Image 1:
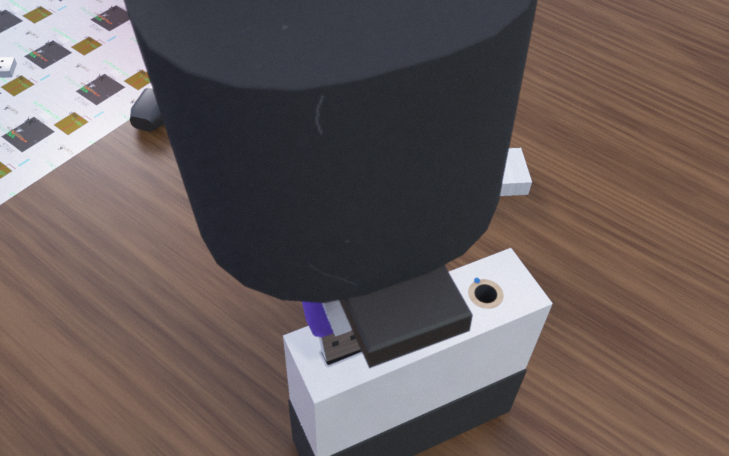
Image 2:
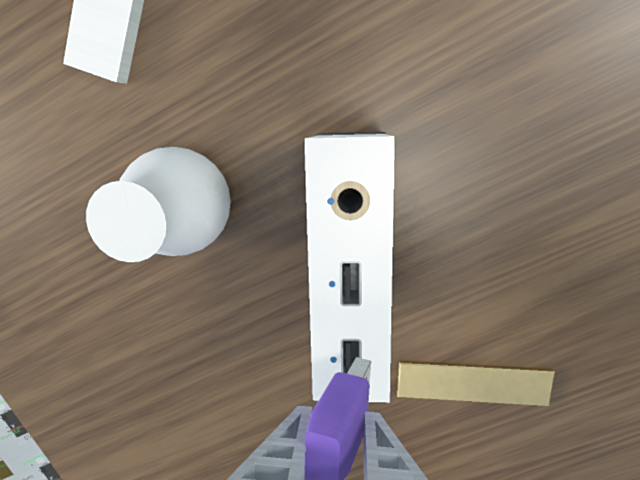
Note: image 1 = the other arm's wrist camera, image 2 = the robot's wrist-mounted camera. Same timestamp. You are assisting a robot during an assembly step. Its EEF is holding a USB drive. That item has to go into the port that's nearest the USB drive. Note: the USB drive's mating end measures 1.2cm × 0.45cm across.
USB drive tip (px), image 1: (344, 349)
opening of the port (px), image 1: (344, 350)
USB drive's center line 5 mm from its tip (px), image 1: (342, 336)
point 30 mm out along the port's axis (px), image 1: (345, 292)
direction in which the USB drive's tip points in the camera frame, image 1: [0.10, 0.79, 0.60]
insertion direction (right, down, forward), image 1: [-0.03, 0.63, 0.78]
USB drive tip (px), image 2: (362, 376)
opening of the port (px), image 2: (351, 359)
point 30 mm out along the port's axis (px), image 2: (349, 423)
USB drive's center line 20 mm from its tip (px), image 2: (341, 420)
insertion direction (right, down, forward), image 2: [0.08, -0.25, 0.96]
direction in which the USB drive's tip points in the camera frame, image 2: [0.35, -0.26, 0.90]
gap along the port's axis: 7.0 mm
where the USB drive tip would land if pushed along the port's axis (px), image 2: (362, 364)
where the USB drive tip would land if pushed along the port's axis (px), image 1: (344, 361)
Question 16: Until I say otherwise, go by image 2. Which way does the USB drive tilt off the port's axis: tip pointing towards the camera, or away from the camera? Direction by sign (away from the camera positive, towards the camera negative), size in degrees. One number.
-1
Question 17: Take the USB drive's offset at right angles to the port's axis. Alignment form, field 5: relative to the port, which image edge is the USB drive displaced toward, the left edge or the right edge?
Right edge
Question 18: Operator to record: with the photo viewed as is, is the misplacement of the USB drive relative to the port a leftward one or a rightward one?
Rightward
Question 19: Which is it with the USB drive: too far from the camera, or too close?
Too far from the camera, 1.5 mm.
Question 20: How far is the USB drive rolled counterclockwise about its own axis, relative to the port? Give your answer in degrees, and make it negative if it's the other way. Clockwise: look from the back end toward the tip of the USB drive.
-4
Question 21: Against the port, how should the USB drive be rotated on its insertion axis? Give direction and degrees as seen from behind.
Anticlockwise 4°
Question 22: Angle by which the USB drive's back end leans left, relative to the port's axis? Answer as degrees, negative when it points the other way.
15
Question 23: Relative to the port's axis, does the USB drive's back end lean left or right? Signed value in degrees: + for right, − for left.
-15
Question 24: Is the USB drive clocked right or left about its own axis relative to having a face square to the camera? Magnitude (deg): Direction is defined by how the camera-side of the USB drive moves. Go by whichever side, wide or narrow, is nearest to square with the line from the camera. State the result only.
18 deg left
